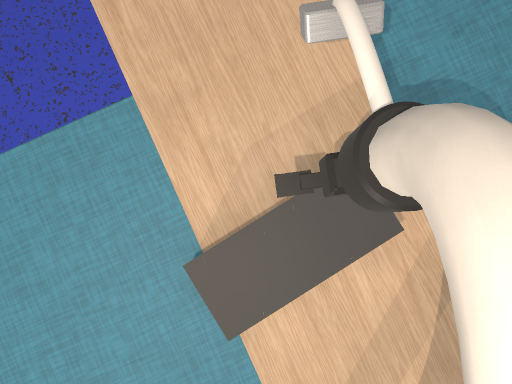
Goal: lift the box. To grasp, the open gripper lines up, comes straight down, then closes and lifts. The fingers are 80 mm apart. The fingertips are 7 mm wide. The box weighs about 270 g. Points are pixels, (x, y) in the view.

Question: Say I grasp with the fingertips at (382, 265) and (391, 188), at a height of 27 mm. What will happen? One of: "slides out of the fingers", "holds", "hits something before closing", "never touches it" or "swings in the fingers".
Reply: slides out of the fingers
